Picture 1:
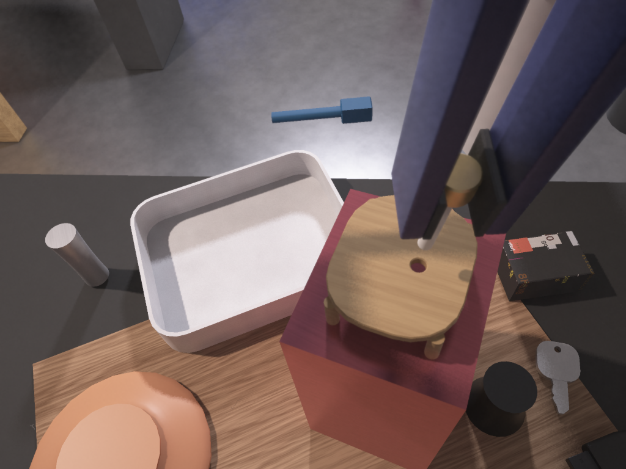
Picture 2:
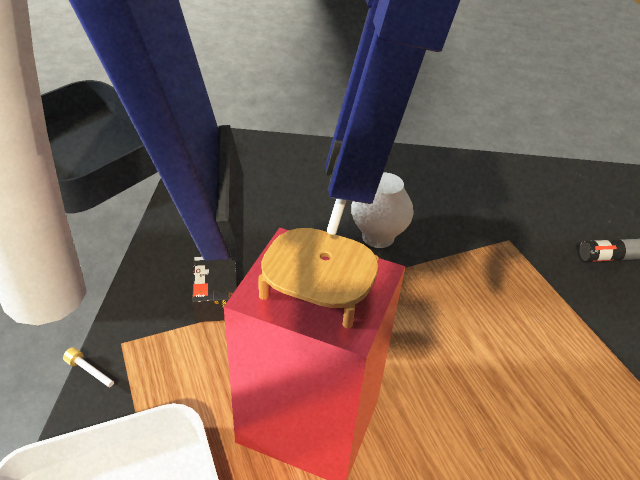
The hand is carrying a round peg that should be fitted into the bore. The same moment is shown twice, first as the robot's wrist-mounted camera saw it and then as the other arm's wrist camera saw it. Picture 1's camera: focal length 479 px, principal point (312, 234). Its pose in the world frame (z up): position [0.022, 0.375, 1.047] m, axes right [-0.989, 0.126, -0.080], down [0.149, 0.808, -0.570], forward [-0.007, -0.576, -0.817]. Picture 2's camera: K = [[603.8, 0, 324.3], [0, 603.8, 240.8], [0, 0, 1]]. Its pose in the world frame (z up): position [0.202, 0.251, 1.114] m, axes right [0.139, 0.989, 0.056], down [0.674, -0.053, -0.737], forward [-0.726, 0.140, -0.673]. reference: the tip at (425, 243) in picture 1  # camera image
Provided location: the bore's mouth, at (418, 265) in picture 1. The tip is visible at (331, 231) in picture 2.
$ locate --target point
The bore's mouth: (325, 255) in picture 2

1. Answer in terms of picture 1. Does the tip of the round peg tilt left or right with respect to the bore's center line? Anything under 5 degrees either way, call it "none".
Left

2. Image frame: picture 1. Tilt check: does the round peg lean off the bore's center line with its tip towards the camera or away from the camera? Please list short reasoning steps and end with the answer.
Tip at (425, 243)
30 mm back along its center line: (447, 196)
If it were straight, that would be at (438, 179)
The difference has a component of 13.6 px towards the camera
At about 2.95 px/mm, that's 13.6 / 2.95 = 4.6 mm
Its top leans asin(4.6 / 30) = 9° that way, so its tip points away from the camera
Answer: Away

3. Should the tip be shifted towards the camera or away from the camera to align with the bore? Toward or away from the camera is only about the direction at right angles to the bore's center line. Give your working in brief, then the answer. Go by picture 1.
Picture 1: tip at (425, 243), bore at (418, 265)
Picture 2: tip at (331, 231), bore at (325, 255)
Let g be the gap along the axis, d the offset away from picture 1's camera, and s the offset to the right in picture 1
s ≈ 0.7 mm
In picture 1 it looks 7.1 mm out along the axis: 0.53 g + 0.85 d = 7.1
In picture 2 it looks 12.1 mm out along the axis: 0.72 g + 0.15 d + 0.67 s = 12.1
Solving: g = 16.6 mm, d = -2.0 mm
Answer: Away
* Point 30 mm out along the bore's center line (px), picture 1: (429, 211)
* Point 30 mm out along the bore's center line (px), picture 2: (329, 209)
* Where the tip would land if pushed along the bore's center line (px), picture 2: (329, 255)
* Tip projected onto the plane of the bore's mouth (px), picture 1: (419, 270)

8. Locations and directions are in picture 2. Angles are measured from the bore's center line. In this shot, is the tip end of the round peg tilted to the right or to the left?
It's tilted to the left.

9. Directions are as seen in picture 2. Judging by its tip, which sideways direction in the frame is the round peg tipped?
Left
